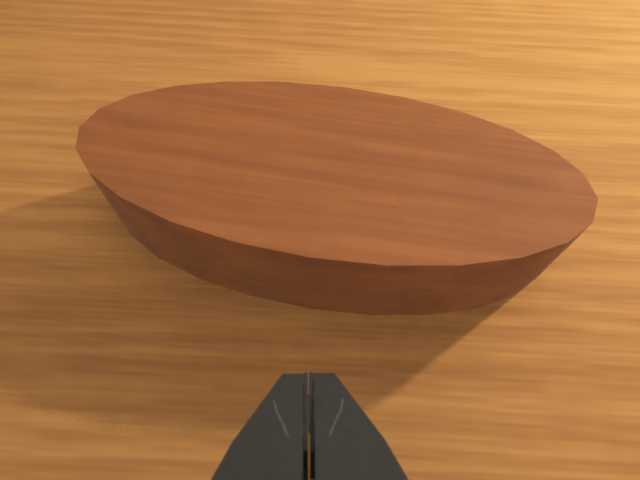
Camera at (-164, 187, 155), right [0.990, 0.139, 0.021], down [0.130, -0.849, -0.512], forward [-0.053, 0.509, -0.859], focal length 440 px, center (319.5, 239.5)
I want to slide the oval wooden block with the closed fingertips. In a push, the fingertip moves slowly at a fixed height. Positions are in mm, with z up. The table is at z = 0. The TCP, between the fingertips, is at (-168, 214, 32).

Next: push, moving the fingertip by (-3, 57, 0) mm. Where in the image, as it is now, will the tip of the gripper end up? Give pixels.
(326, 211)

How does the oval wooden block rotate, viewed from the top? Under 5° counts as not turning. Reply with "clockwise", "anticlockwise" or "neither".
neither

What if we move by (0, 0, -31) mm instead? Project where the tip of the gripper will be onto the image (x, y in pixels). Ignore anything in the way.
(308, 406)

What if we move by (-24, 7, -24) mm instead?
(239, 368)

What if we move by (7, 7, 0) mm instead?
(338, 361)

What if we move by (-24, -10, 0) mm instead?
(213, 411)
